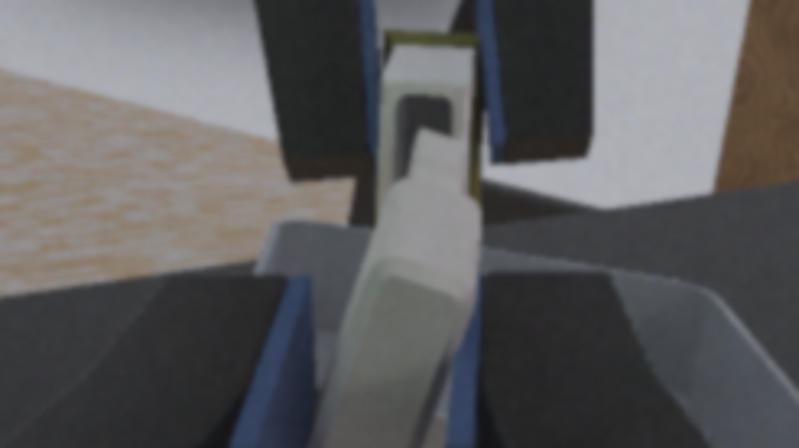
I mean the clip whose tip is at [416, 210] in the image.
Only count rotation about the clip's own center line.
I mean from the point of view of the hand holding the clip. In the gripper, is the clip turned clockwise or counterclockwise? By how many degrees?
Clockwise, 21°
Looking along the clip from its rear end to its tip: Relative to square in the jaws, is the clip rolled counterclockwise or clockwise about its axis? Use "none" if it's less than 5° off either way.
Clockwise
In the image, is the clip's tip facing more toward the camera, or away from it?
Away
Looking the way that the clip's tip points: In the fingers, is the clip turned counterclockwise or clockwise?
Clockwise
